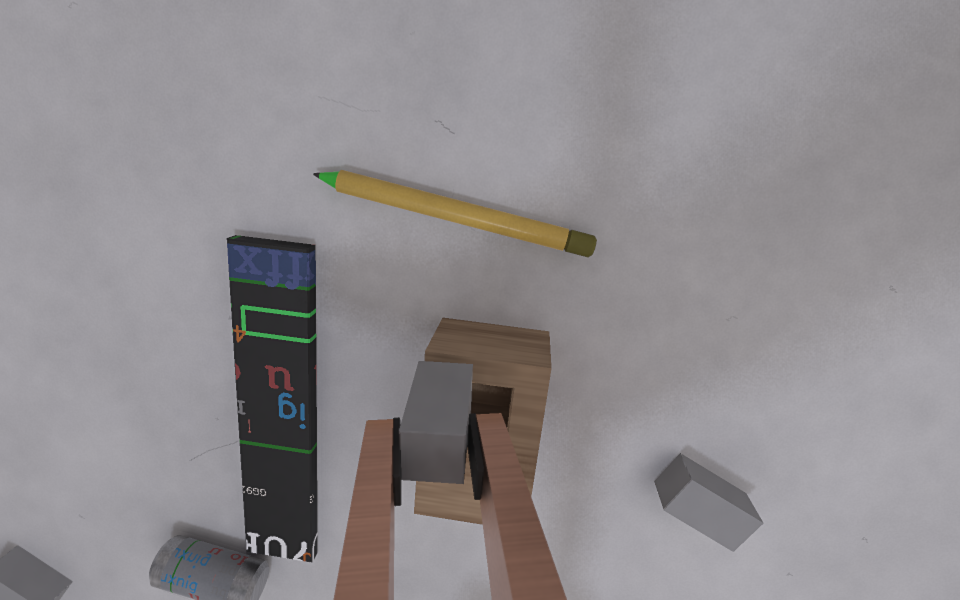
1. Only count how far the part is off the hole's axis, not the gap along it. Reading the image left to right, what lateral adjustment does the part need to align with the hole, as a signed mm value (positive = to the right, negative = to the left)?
+13.3 mm

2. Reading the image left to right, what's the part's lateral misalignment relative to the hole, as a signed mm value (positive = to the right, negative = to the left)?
-13.3 mm

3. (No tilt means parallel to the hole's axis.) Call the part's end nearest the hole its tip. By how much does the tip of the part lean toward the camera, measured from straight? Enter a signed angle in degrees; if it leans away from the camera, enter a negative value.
6°

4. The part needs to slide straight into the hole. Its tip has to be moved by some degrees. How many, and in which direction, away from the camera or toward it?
6 degrees, away from the camera.

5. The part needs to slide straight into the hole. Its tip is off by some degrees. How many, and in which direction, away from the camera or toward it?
6 degrees, toward the camera.

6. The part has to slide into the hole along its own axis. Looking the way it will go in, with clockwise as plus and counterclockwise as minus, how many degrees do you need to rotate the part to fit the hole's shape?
+2°

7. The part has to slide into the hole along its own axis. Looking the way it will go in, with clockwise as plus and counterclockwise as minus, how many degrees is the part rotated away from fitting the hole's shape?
-2°

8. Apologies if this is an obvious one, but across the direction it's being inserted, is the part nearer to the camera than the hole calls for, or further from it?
nearer

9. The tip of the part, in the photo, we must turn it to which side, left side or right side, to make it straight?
right
